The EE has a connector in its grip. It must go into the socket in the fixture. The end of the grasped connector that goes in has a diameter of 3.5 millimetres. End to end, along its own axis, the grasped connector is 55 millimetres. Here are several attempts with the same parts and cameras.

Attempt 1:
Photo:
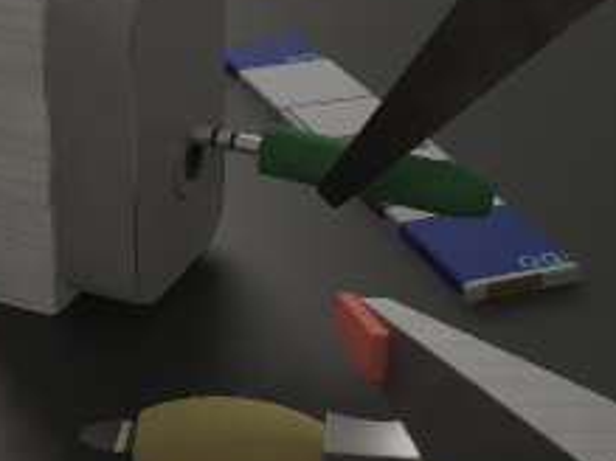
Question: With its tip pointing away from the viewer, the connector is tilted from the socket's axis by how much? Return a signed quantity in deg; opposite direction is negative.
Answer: -3

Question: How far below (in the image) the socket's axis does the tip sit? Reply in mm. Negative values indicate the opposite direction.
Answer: -4.3

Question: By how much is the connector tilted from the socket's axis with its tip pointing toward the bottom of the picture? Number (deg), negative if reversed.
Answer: -2

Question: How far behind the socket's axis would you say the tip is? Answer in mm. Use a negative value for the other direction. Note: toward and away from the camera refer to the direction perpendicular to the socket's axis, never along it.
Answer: -4.0

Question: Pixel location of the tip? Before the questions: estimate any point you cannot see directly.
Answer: [191, 132]

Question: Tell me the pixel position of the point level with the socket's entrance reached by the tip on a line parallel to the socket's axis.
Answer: [190, 132]

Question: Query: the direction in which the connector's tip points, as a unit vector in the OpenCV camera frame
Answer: [-0.89, -0.24, 0.40]

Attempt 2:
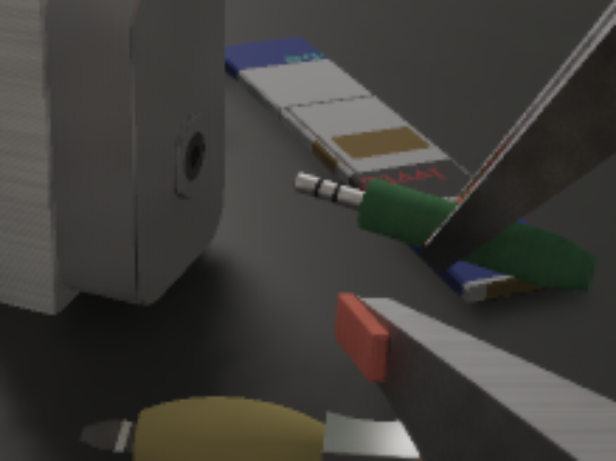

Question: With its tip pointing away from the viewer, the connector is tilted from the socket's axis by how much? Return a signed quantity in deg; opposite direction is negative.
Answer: 3

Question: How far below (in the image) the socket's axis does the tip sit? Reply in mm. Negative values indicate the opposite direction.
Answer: 0.9

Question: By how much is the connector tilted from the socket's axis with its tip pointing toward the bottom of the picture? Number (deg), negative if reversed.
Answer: -5

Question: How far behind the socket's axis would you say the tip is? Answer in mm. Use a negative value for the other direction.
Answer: 0.4

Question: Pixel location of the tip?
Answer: [296, 181]

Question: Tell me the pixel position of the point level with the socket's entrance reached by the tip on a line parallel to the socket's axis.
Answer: [194, 161]

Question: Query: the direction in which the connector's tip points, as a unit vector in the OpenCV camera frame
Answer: [-0.82, -0.30, 0.49]

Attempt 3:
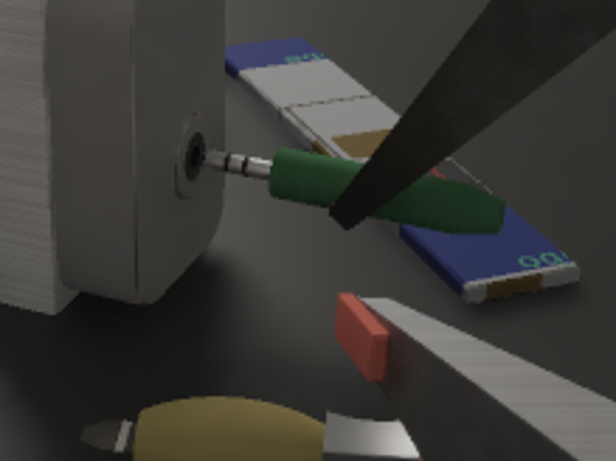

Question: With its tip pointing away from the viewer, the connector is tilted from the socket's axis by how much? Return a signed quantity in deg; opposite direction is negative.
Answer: 0

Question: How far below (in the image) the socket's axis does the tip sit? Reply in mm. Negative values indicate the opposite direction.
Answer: 0.0

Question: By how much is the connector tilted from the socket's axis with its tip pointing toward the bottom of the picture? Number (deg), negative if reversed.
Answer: 0

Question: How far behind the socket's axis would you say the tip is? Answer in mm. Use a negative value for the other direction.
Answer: 0.0

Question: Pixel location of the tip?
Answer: [205, 158]

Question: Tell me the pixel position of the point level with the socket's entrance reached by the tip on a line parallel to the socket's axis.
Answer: [194, 156]

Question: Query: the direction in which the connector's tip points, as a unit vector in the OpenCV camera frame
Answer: [-0.87, -0.21, 0.45]

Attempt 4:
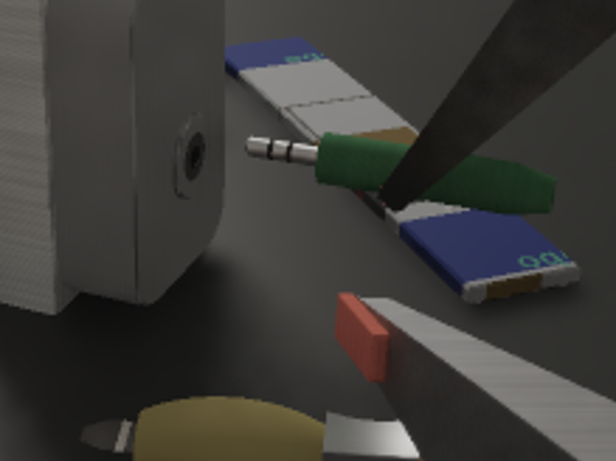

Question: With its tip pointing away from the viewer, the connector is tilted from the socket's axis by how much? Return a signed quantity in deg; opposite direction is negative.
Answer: -2

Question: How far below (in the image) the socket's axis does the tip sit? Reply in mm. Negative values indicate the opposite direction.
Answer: -3.6

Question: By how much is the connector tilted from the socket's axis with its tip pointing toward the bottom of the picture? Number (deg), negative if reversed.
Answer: 2

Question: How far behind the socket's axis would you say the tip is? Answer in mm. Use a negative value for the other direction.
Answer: -1.7

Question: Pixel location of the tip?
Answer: [247, 146]

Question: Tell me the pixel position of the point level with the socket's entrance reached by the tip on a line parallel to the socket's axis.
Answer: [194, 136]

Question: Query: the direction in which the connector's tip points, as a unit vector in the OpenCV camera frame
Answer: [-0.89, -0.18, 0.42]

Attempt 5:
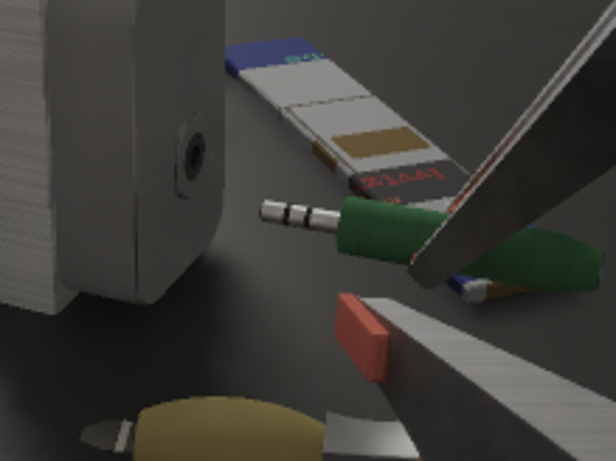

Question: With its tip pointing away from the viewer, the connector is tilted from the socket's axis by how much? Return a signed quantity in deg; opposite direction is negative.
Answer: -1

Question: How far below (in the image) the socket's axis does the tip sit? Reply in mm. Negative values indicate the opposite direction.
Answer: 6.8

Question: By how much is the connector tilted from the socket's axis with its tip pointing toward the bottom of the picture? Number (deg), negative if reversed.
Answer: 2

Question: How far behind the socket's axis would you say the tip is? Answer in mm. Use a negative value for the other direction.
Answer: -24.5

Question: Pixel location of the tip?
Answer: [261, 210]

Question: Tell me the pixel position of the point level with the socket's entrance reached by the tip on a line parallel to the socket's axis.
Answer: [134, 185]

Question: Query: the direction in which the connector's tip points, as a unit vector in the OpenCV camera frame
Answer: [-0.88, -0.18, 0.43]

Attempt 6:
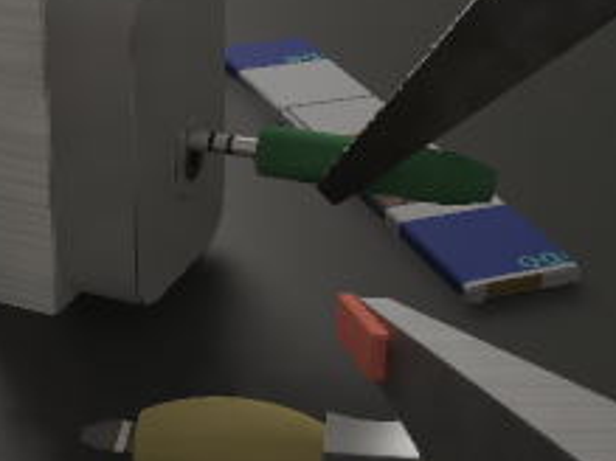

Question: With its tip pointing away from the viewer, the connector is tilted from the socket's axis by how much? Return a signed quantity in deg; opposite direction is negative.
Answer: -2

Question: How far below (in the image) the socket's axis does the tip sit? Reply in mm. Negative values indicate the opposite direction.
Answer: -3.0

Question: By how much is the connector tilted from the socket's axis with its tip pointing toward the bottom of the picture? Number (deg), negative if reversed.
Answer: 2

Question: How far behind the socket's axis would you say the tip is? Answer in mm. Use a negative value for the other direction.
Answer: -4.7

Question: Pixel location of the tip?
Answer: [189, 138]

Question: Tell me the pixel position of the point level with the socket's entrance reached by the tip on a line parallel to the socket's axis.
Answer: [188, 138]

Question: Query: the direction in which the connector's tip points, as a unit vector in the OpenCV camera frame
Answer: [-0.89, -0.18, 0.43]

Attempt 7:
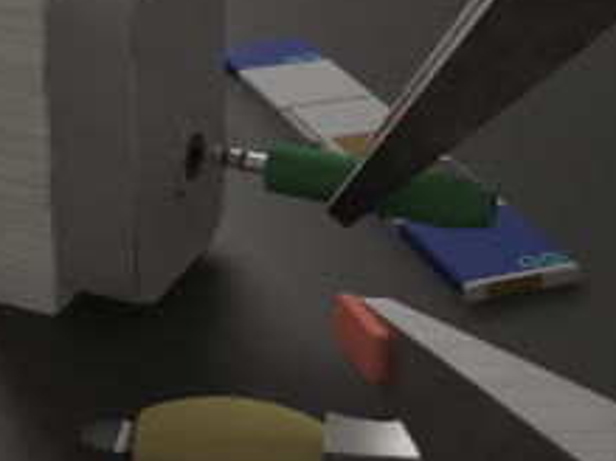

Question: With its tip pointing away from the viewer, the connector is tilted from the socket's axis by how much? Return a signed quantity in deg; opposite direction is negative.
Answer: 6

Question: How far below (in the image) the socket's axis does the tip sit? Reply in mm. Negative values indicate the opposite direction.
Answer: -1.0

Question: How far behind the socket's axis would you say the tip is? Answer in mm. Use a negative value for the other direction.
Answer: 1.7

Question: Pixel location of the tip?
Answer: [205, 153]

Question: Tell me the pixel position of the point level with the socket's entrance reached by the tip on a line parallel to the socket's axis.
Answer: [199, 152]

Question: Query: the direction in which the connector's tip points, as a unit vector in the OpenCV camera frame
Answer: [-0.81, -0.22, 0.54]

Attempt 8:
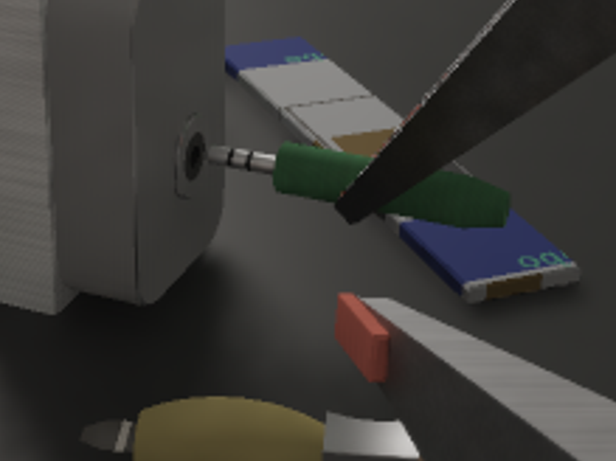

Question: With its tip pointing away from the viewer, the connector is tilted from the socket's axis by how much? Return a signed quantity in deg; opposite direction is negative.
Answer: -1

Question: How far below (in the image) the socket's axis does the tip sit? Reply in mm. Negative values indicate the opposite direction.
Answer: -1.0

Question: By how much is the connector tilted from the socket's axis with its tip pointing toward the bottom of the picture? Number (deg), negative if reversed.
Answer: 0

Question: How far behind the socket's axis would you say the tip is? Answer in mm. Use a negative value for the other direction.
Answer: -0.5

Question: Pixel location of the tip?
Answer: [209, 153]

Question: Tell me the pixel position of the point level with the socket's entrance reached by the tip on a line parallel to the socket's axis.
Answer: [194, 151]

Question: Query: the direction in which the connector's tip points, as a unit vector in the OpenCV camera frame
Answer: [-0.87, -0.20, 0.44]
